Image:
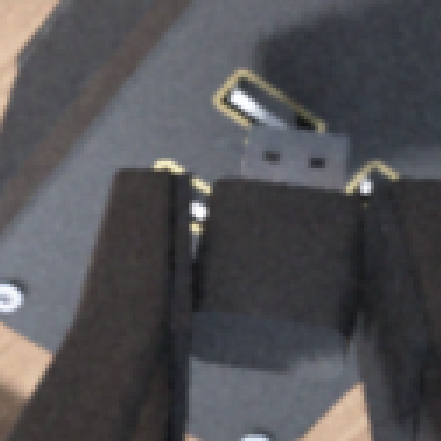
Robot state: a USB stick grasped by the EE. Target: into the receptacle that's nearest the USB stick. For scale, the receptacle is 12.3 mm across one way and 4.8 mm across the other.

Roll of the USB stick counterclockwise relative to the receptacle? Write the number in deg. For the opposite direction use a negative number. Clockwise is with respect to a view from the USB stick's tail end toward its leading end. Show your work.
Across its leading end, its midline runs from (249, 135) to (348, 148)
Matched to the receptacle, that would run from (259, 115) to (336, 168)
So it's rolled about 35° counterclockwise
=> 35
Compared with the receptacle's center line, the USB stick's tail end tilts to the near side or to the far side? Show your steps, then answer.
If it were straight, the USB stick would be seen about 29° from end-on
It's seen about 41° from end-on
Its tail end leans 41 - 29 = 12° to the far side, so its leading end points to the near side
=> Far side
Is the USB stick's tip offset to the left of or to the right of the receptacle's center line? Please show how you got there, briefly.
Leading end at (298, 142), receptacle at (269, 114)
Gap along the axis ≈ 4.3 mm
Pushed straight in, it lands at (296, 125)
Its miss has a component of 24.7 px right
Scale that way ≈ 8.08 px/mm
Offset = 24.7 / 8.08 = 3.1 mm
=> Right
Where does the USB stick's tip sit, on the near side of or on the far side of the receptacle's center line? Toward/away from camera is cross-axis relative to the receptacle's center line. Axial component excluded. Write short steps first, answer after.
Leading end at (298, 142), receptacle at (269, 114)
Gap along the axis ≈ 4.3 mm
Pushed straight in, it lands at (296, 125)
Its miss has a component of 14.8 px to the far side
Scale that way ≈ 7.13 px/mm
Offset = 14.8 / 7.13 = 2.1 mm
=> Far side
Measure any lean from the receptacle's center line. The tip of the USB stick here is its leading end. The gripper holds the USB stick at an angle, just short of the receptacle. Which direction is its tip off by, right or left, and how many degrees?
Right, 11 degrees
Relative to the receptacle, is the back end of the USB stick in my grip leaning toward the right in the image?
No
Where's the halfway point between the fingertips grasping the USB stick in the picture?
(275, 253)
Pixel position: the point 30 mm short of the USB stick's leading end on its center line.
(267, 334)
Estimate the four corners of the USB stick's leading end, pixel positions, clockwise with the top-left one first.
(250, 121), (349, 134), (346, 162), (248, 149)
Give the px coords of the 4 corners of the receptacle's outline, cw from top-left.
(242, 73), (320, 127), (295, 153), (218, 100)
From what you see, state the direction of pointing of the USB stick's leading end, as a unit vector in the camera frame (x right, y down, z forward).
[0.17, -0.61, 0.78]
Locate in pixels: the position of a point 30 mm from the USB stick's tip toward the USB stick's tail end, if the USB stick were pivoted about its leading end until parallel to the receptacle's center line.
(320, 288)
